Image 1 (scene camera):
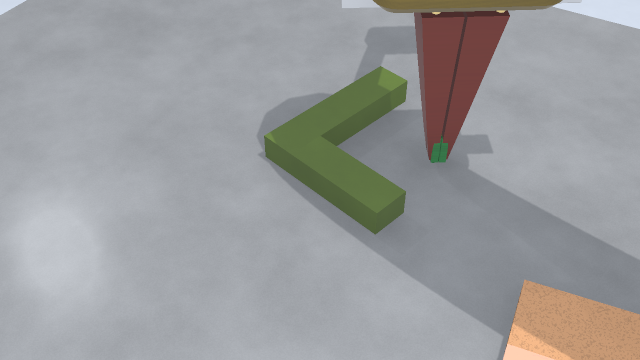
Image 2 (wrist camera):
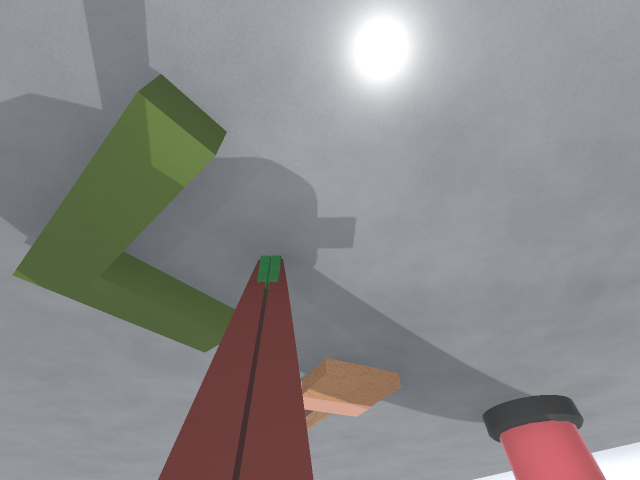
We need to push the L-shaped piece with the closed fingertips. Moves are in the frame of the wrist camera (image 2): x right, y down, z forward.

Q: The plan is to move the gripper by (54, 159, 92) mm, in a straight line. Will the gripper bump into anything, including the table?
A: No

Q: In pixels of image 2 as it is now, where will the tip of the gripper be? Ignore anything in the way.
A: (356, 452)

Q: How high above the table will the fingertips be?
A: 47 mm
